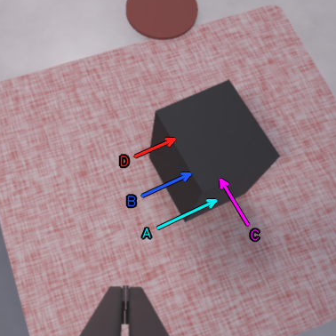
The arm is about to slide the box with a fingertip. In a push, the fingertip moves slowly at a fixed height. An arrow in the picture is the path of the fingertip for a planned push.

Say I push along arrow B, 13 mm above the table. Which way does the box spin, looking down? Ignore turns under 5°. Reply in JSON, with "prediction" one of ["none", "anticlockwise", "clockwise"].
{"prediction": "none"}
